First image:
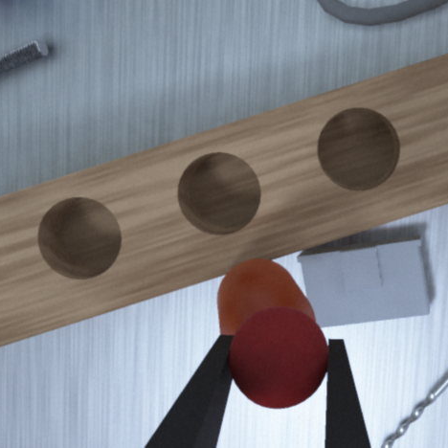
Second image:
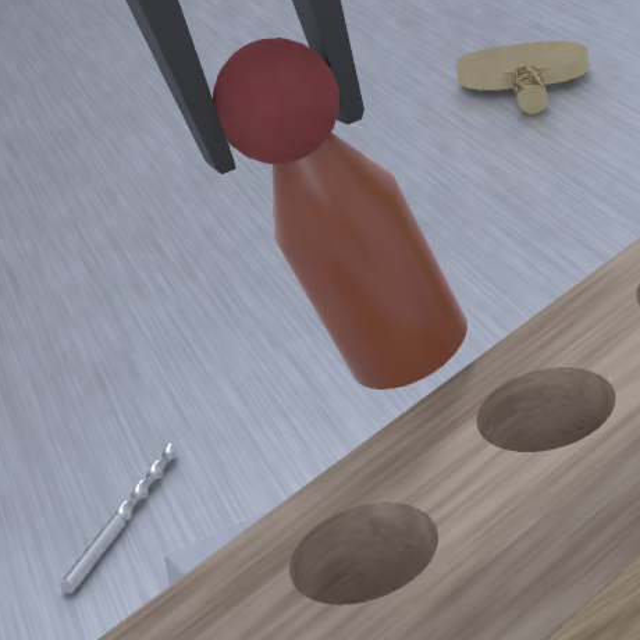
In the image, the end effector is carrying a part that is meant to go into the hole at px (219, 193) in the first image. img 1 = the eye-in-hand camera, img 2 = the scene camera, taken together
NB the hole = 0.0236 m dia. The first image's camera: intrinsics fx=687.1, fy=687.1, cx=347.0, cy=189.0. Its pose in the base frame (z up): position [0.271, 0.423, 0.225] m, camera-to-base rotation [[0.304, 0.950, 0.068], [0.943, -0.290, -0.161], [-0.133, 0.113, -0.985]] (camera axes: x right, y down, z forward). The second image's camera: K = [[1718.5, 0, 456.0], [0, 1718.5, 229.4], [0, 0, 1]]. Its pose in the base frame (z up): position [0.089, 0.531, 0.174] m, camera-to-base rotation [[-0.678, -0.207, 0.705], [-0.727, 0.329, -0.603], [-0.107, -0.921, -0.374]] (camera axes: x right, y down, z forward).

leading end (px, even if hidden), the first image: (257, 298)
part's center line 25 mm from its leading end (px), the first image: (266, 320)
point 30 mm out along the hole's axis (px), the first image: (198, 202)
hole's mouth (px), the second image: (545, 408)
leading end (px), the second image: (409, 346)
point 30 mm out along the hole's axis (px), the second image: (507, 255)
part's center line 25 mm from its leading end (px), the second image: (351, 238)
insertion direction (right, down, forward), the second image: [0.22, 0.86, 0.47]
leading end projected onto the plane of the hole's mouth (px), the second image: (414, 364)
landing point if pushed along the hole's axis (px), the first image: (259, 295)
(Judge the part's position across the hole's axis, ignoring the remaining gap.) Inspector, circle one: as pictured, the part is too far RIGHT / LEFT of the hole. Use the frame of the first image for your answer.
Right
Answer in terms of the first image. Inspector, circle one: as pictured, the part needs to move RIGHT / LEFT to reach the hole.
Left
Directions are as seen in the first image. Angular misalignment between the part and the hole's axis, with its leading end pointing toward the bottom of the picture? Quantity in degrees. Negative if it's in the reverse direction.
-0.3
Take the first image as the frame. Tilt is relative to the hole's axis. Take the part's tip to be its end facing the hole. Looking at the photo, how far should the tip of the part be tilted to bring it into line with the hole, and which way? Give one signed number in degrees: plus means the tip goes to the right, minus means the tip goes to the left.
10.8°
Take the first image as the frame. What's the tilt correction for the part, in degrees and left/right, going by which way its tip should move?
10.8° right
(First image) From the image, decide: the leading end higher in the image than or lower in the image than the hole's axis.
lower
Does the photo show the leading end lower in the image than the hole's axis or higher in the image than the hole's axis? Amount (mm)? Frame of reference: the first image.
29 mm lower
